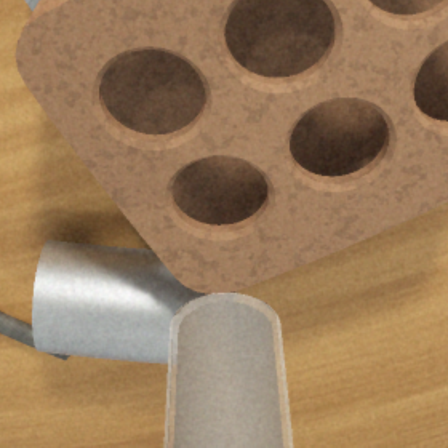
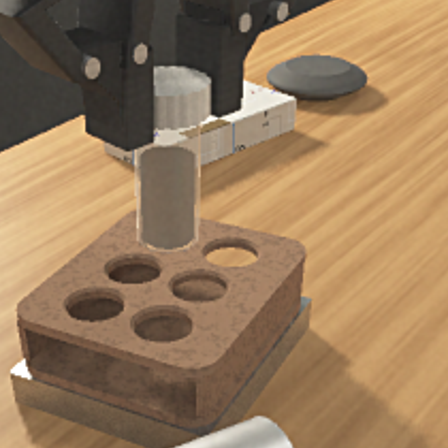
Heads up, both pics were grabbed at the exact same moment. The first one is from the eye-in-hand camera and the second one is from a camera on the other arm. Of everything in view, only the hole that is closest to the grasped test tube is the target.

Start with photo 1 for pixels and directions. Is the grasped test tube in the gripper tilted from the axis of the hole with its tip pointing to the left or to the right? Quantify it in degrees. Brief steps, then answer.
Tip at (225,325)
20 mm back along its center line: (227,419)
If it were straight, that would be at (226,418)
The difference has a component of 1.2 px to the right
At about 6.54 px/mm, that's 1.2 / 6.54 = 0.2 mm
Its tail end leans asin(0.2 / 20) = 1° that way, so its tip points to the left
Final answer: Left, 1°

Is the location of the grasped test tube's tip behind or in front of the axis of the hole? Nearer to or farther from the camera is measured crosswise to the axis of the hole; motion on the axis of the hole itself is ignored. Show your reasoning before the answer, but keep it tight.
Photo 1: tip at (225,325), hole at (220,200)
Photo 2: tip at (168,240), hole at (163,322)
Let g be the gap along the axis, d the offset away from photo 1's camera, and s the offset to the right in photo 1
s ≈ 0.6 mm
In photo 1 it looks 22.3 mm out along the axis: 0.62 g + 0.78 d = 22.3
In photo 2 it looks 25.5 mm out along the axis: 0.84 g - 0.46 d + 0.3 s = 25.5
Solving: g = 31.9 mm, d = 3.2 mm
Final answer: Behind

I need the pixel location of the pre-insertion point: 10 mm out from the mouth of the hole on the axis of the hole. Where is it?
(220,231)

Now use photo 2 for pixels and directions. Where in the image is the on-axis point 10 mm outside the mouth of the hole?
(162,297)

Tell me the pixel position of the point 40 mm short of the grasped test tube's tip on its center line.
(167,109)

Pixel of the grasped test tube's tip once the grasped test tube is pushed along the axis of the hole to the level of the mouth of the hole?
(169,326)

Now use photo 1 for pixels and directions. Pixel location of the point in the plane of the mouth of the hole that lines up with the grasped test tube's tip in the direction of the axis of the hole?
(223,211)

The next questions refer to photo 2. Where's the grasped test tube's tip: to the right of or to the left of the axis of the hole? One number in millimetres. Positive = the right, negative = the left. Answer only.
2.2

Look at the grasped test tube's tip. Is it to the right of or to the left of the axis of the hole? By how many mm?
Right, 2.2 mm
